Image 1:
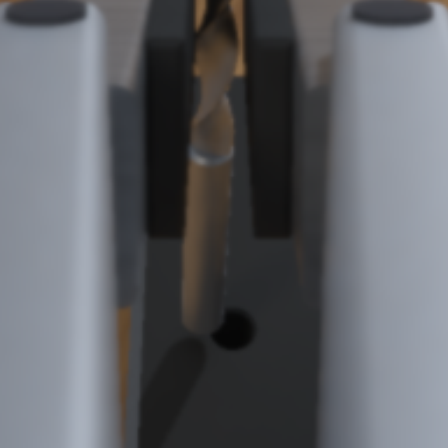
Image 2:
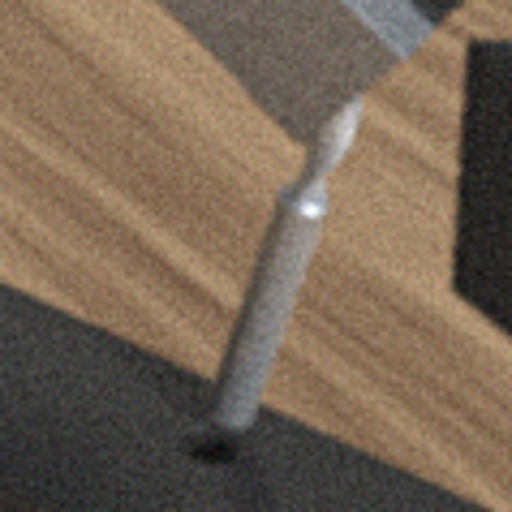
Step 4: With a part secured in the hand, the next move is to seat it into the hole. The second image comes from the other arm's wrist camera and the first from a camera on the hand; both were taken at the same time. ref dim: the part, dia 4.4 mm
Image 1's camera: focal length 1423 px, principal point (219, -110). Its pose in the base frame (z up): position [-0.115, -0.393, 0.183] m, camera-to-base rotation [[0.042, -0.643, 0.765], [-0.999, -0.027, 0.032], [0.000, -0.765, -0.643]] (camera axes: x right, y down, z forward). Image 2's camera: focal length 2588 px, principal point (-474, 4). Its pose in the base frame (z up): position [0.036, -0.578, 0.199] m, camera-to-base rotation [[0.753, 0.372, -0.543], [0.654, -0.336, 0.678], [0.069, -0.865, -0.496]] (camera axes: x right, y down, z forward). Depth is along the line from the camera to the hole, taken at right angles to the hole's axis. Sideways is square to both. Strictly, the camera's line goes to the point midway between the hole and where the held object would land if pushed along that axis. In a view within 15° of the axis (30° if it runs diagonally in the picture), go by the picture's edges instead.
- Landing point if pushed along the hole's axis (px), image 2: (224, 429)
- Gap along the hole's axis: 1.7 mm
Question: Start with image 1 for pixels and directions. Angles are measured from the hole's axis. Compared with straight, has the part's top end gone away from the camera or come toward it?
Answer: Away
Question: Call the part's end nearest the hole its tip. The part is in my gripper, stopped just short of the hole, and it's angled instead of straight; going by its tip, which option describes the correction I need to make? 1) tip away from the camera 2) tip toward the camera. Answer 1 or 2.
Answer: 1
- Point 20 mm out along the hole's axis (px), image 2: (254, 266)
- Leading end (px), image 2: (227, 415)
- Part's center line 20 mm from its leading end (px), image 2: (286, 247)
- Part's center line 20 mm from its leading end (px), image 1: (208, 188)
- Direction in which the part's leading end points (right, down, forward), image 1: [-0.04, 0.81, 0.58]
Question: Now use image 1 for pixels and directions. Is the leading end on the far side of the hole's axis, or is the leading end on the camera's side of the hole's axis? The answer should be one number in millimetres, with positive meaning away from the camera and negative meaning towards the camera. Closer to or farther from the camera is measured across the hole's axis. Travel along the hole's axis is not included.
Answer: +0.1
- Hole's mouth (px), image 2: (208, 445)
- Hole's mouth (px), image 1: (231, 329)
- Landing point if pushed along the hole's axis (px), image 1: (202, 328)
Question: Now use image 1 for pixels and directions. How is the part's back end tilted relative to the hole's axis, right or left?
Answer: Right
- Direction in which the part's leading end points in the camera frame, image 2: [-0.11, 0.82, 0.56]
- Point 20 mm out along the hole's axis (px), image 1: (233, 212)
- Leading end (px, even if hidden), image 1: (202, 319)
